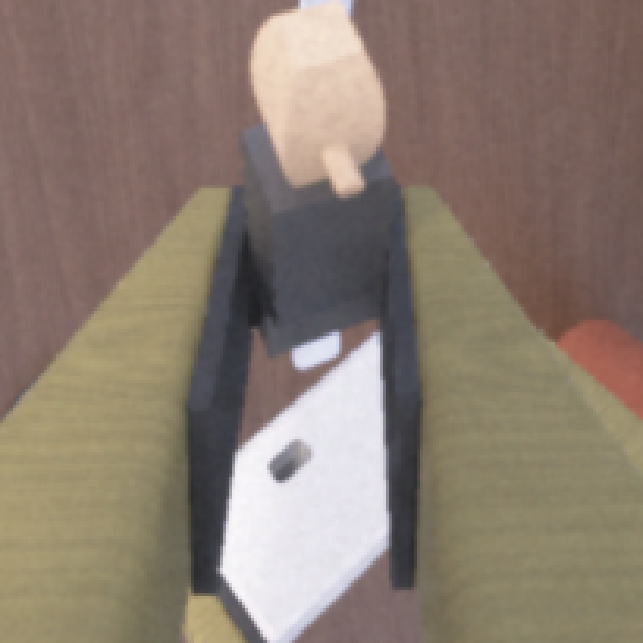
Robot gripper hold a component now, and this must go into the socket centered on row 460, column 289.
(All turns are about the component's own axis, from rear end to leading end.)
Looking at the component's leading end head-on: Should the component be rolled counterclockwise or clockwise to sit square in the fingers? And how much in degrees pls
Counterclockwise, 21°
